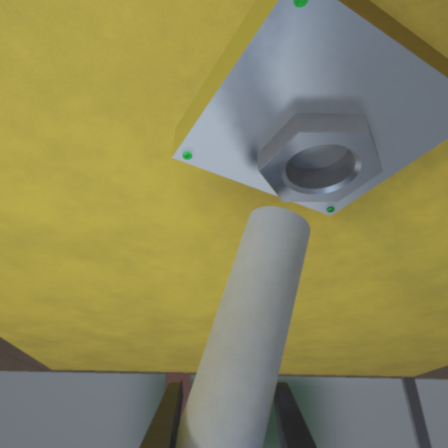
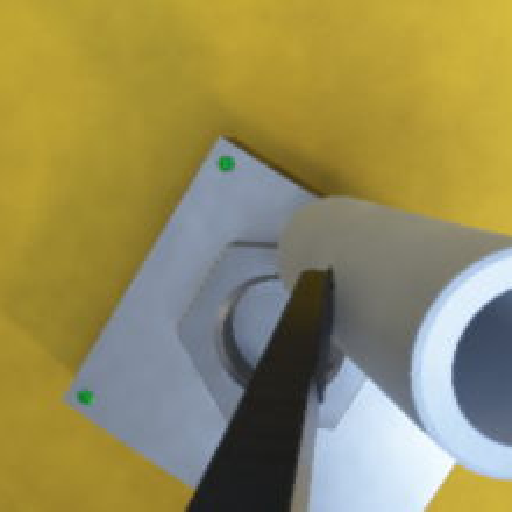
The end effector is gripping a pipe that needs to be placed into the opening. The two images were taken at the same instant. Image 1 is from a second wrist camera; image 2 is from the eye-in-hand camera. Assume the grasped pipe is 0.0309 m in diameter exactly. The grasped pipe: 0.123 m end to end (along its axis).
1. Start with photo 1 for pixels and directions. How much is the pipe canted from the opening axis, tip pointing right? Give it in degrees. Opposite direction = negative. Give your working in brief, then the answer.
Tip at x=279, y=225
50 mm back along its center line: x=252, y=321
If it were straight, that would be at x=287, y=327
The difference has a component of 34.2 px left
At about 2.36 px/mm, that's 34.2 / 2.36 = 14.5 mm
Its rear end leans asin(14.5 / 50) = 17° that way, so its tip points right
Answer: 17

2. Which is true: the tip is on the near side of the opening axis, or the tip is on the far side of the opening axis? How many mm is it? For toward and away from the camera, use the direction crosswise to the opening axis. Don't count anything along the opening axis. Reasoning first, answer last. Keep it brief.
Photo 1: tip at x=279, y=225, opening at x=320, y=171
Photo 2: tip at x=339, y=257, opening at x=279, y=338
Let g be the gap along the axis, d the offset away from photo 1's camera, and s the offset to the right in photo 1
s ≈ -22.3 mm
In photo 1 it looks 22.1 mm out along the axis: 0.79 g + 0.62 d + 0.05 s = 22.1
In photo 2 it looks -25.0 mm out along the axis: 0.26 g - 0.59 d + 0.76 s = -25.0
Solving: g = 13.9 mm, d = 19.8 mm
Answer: far side, 19.8 mm

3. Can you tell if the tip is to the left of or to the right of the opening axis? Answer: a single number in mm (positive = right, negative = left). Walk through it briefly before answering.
Tip at x=279, y=225, opening at x=320, y=171
Gap along the axis ≈ 14.0 mm
Pushed straight in, it lands at x=277, y=202
Its miss has a component of 46.9 px left
Scale that way ≈ 2.1 px/mm
Offset = 46.9 / 2.1 = 22.3 mm
Answer: -22.3

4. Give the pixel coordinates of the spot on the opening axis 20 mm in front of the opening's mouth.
x=326, y=207

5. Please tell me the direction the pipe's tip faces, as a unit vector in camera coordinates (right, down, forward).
[0.30, -0.81, 0.51]

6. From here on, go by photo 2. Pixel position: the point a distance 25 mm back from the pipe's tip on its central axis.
x=361, y=270

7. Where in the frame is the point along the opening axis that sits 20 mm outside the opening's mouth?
x=265, y=354

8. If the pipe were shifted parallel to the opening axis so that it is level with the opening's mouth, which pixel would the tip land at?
x=345, y=251

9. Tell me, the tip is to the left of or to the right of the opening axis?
right

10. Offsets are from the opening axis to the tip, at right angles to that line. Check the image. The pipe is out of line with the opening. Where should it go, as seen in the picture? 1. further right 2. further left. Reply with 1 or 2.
2

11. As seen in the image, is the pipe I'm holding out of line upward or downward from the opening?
upward
